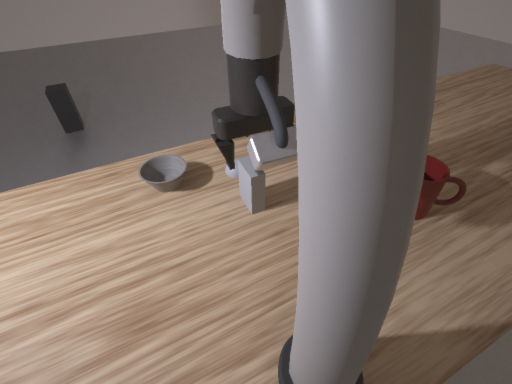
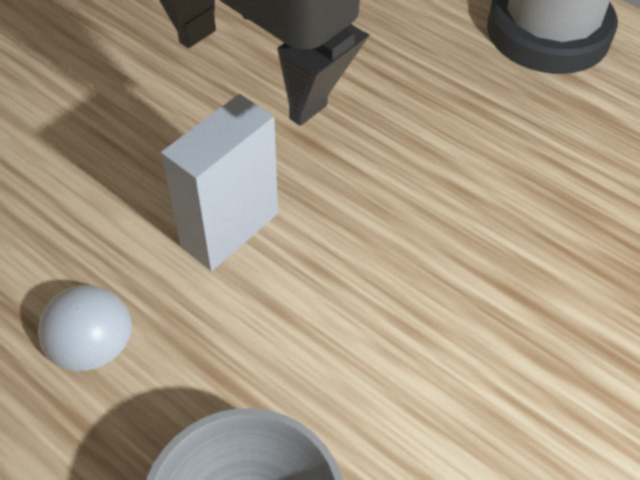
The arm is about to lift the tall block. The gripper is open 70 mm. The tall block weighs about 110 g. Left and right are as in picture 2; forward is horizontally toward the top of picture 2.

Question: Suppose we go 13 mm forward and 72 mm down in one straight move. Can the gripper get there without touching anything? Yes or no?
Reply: Yes
